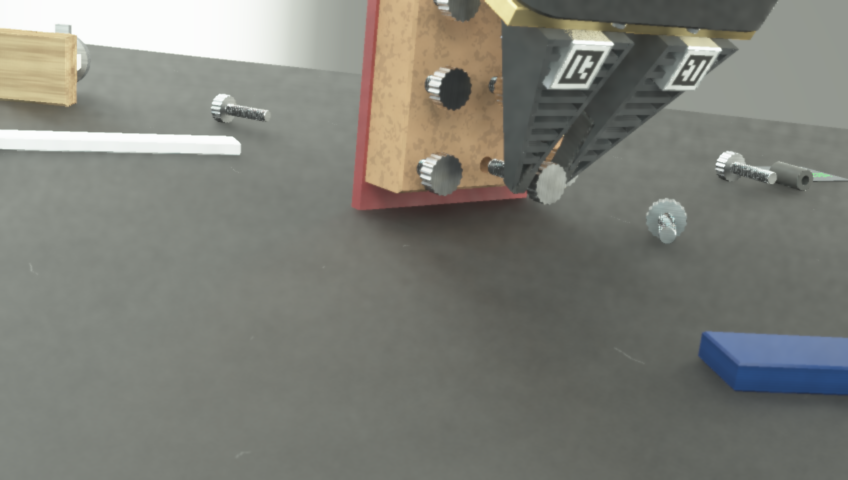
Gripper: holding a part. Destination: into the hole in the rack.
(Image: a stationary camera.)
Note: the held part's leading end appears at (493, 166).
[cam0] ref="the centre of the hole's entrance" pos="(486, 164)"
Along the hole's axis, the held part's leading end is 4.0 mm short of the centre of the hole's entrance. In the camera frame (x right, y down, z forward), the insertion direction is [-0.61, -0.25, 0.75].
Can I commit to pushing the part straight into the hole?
Yes. It's lined up and straight, so push it straight in.
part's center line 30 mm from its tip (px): (551, 184)
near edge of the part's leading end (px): (487, 165)
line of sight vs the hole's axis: 43°
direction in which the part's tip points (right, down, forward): [-0.61, -0.25, 0.75]
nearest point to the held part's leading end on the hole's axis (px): (493, 166)
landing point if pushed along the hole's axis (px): (486, 164)
